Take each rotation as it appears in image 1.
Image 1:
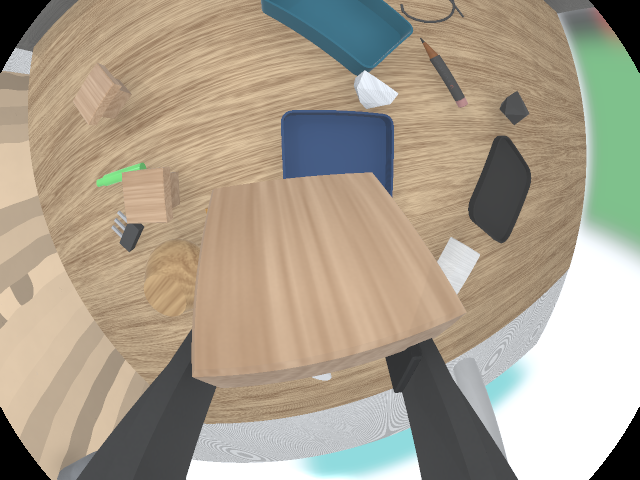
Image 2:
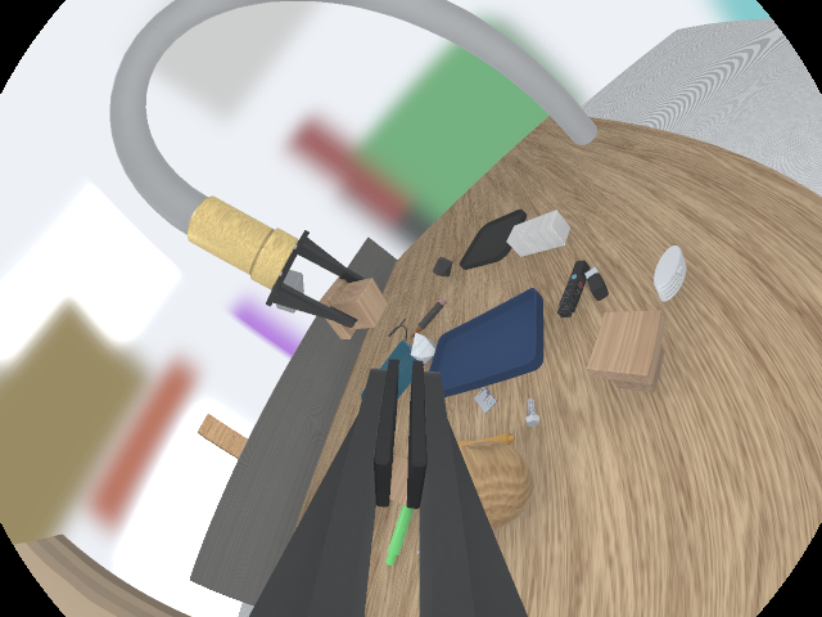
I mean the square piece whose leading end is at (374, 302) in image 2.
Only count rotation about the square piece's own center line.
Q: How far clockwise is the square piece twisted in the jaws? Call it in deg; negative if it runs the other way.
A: -16
